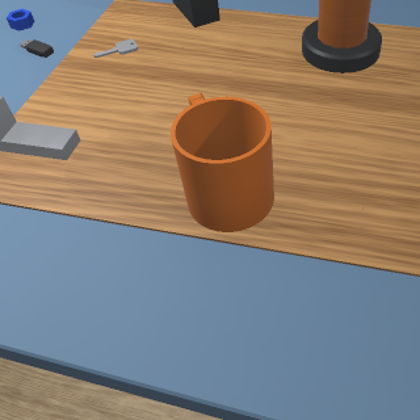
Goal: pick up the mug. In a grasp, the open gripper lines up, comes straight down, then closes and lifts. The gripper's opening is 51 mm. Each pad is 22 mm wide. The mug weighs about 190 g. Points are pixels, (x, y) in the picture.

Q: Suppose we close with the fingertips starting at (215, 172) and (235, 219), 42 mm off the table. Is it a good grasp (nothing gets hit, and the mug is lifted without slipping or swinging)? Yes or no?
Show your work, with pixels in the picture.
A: Way in: clear.
The fingers overlap it by 37 mm from their tips.
Width at the pads: 10 mm
Once gripped, the pads press on it about 5° from head-on.
Weight: about 190 g
Center of mass: (224, 166), 41 mm horizontally from the middle of where it's gripped
The pads can hold that.
Answer: Yes
